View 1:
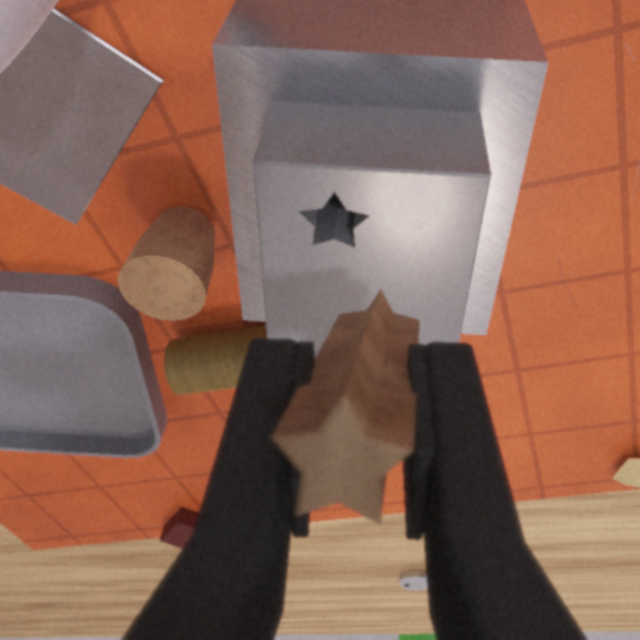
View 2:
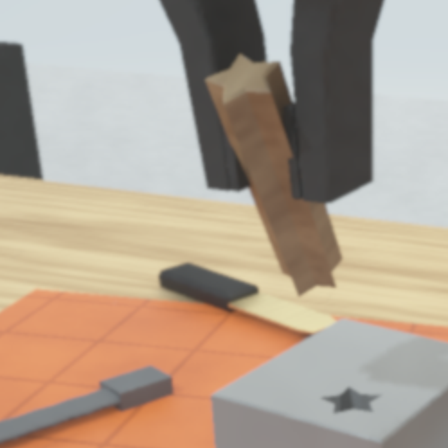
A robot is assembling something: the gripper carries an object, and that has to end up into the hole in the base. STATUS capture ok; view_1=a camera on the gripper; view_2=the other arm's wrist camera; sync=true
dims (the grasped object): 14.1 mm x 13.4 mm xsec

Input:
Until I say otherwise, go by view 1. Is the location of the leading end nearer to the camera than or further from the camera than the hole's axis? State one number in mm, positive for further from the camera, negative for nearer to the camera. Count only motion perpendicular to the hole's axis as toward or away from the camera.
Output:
1
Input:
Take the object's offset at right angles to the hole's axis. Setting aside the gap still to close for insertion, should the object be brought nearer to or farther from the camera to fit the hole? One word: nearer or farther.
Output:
nearer
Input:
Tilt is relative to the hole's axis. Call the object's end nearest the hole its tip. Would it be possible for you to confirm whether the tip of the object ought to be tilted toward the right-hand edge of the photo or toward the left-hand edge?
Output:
It ought to be tilted toward the left-hand edge.
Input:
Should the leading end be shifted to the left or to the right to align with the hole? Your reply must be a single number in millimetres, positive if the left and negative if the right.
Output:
10
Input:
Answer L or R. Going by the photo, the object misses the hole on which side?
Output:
R
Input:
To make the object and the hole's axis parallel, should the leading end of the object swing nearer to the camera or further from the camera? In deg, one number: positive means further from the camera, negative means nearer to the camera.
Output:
-30
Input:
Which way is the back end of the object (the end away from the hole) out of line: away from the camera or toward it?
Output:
Toward it
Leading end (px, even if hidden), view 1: x=378, y=328
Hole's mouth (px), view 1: x=334, y=222
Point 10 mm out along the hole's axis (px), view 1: x=330, y=253
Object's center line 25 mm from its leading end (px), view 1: x=366, y=374
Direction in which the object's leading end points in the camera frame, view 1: [0.10, -0.19, 0.98]
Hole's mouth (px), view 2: x=351, y=400
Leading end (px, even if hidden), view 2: x=314, y=274
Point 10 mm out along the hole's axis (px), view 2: x=351, y=361
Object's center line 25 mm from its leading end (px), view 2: x=285, y=192
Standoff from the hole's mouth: 29 mm
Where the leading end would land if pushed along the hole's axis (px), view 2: x=317, y=389
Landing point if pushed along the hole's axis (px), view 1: x=383, y=230
